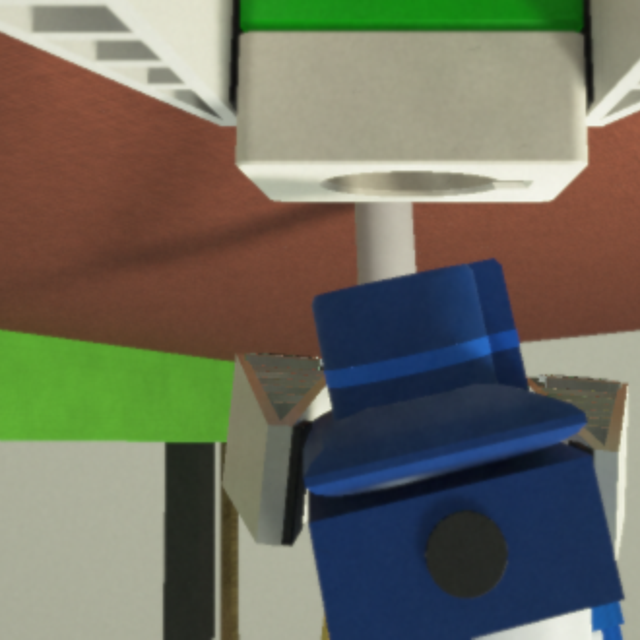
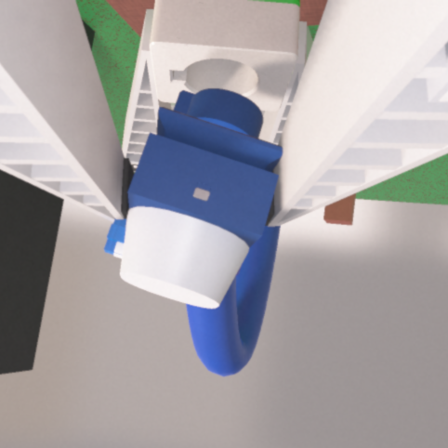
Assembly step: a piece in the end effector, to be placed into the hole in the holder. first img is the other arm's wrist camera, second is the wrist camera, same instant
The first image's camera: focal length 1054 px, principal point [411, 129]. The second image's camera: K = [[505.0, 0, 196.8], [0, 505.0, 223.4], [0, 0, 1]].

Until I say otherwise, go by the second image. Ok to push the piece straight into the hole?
Not yet. Swing the piece's rear end 12° to the right, pivoting on its tip. Turn it 6° anticlockwise, as seen from its rear end. Shift the piece 3.0 mm to the left and 5.6 mm away from the viewer. Then guide it straight in.
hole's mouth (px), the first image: [411, 185]
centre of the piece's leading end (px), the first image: [391, 280]
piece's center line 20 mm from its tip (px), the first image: [420, 421]
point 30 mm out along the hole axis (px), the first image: [411, 405]
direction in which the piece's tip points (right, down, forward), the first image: [-0.21, -0.96, 0.16]
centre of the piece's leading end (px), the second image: [227, 109]
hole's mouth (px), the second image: [220, 80]
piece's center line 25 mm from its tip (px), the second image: [204, 181]
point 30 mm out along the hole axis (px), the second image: [213, 166]
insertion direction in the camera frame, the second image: [0.09, -0.97, 0.24]
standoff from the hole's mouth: 12.9 mm
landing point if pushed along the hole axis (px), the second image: [230, 72]
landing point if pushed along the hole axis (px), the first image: [391, 190]
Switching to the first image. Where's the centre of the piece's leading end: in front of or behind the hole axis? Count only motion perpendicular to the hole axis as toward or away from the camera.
behind
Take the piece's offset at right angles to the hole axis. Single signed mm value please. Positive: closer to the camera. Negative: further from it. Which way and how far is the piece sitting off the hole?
-5.7
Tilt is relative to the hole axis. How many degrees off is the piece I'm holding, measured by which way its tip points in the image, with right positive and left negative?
-12°
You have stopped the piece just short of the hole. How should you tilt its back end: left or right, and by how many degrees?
Left, 12°
